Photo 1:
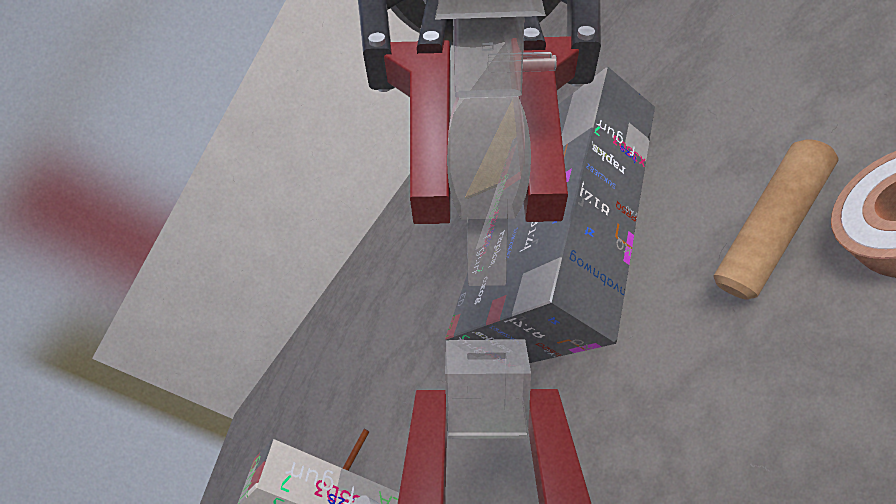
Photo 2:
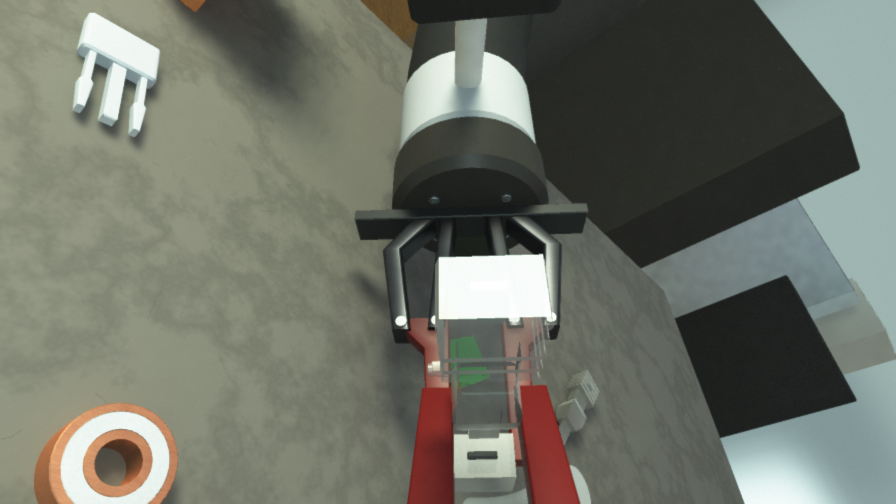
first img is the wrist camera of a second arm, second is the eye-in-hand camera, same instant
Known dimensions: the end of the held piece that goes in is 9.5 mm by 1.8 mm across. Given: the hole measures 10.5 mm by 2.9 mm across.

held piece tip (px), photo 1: [487, 283]
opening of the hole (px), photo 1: [486, 356]
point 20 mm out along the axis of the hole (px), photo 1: [486, 292]
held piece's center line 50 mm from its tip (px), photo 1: [487, 76]
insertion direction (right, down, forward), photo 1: [0.03, 0.89, 0.46]
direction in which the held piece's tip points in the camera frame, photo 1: [0.03, 0.89, 0.46]
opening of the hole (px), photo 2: [482, 455]
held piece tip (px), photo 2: [483, 435]
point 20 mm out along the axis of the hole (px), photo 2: [483, 438]
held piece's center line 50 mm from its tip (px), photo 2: [487, 372]
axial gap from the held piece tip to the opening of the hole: 22.6 mm
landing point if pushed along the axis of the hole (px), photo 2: [482, 455]
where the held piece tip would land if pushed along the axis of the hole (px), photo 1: [486, 356]

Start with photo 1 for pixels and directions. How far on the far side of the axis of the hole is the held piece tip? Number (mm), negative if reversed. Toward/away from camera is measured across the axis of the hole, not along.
0.0
